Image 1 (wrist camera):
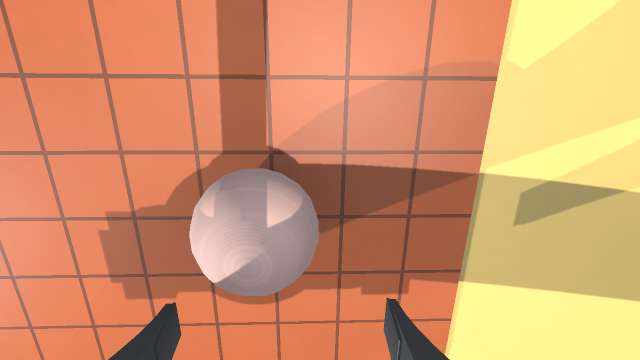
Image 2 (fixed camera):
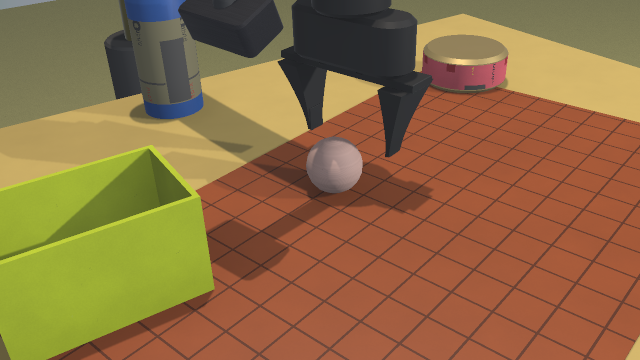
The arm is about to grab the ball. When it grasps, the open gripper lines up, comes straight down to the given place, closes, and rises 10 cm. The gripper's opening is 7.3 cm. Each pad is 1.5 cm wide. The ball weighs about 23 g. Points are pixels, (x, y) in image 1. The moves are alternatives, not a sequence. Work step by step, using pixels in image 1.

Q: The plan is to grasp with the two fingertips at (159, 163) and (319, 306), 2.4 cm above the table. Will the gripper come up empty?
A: Way in: clear.
The fingers overlap it by 1.8 cm from their tips.
Width at the pads: 4.0 cm
Once gripped, the pads press on it about 10° from head-on.
Weight: about 23 g
Center of mass: (256, 230), 0.3 cm horizontally from the middle of where it's gripped
The pads can hold that.
Answer: No.

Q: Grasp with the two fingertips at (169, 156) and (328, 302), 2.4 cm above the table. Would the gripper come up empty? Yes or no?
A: Way in: clear.
The fingers overlap it by 1.7 cm from their tips.
Width at the pads: 4.0 cm
Once gripped, the pads press on it about 10° from head-on.
Weight: about 23 g
Center of mass: (256, 230), 0.0 cm horizontally from the middle of where it's gripped
The pads can hold that.
Answer: No

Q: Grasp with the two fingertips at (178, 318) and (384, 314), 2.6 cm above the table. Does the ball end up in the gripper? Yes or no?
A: Way in: clear.
Between the pads: nothing. They close 0.5 cm to the side of it.
Answer: No

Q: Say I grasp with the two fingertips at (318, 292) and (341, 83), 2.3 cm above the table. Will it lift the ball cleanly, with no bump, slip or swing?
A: Way in: clear.
The fingers overlap it by 1.1 cm from their tips.
They only catch its edge, so the first finger pushes it aside.
Answer: No

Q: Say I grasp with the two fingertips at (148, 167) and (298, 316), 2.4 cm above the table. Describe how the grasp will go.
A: Way in: clear.
The fingers overlap it by 1.8 cm from their tips.
Width at the pads: 4.0 cm
Once gripped, the pads press on it about 10° from head-on.
Weight: about 23 g
Center of mass: (256, 230), 0.9 cm horizontally from the middle of where it's gripped
The pads can hold that.
Answer: It's held firmly, and lifts cleanly.
